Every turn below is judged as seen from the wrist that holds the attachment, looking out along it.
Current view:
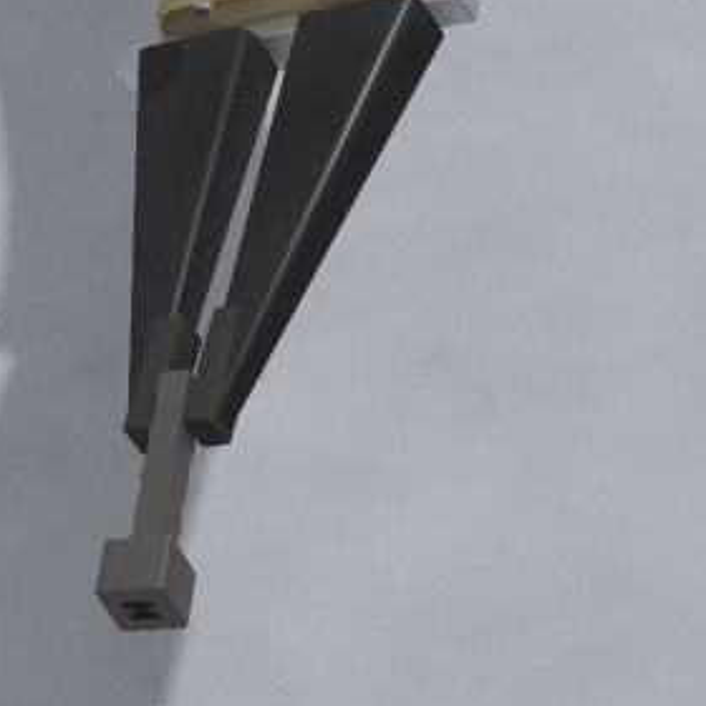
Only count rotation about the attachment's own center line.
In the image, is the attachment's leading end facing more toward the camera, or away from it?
Toward

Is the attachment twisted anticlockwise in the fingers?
Yes
